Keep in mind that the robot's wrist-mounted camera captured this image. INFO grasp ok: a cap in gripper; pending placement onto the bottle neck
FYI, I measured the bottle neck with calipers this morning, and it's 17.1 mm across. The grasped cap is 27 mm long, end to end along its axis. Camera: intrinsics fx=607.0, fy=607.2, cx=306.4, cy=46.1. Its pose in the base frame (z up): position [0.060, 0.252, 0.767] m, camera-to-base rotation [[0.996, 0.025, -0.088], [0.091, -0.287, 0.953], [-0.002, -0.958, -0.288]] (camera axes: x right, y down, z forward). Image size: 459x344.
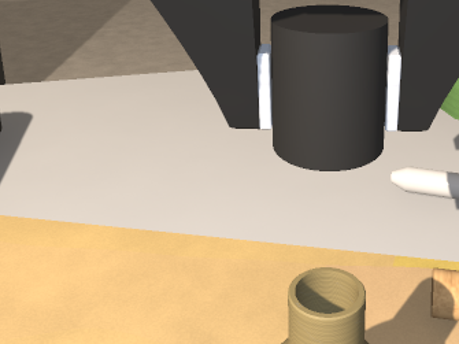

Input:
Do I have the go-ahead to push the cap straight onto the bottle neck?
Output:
Yes. It's lined up and straight, so slide it straight on.

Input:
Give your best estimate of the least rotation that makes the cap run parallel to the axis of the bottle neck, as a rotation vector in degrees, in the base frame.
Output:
[0, 0, 0]

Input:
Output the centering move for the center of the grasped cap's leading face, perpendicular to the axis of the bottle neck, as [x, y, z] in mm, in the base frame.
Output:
[0.0, 0.3, 0.0]

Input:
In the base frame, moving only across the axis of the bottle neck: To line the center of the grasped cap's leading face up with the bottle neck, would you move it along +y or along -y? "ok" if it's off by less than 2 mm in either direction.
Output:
ok

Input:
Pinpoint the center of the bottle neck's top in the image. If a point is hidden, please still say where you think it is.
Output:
(326, 290)

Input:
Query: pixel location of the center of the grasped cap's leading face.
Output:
(328, 145)

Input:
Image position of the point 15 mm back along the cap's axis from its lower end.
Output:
(328, 75)

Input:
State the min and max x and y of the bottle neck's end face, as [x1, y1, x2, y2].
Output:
[287, 266, 365, 318]

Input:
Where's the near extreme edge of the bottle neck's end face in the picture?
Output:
(326, 318)

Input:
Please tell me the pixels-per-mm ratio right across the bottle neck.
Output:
4.6

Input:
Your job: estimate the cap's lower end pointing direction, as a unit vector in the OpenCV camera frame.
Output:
[0.00, 0.96, 0.29]

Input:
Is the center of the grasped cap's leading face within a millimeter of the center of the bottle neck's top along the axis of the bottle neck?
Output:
no

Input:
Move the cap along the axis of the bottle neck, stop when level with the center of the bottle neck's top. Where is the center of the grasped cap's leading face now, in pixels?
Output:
(326, 291)

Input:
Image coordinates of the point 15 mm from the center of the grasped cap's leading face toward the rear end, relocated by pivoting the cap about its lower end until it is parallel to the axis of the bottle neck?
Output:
(328, 75)
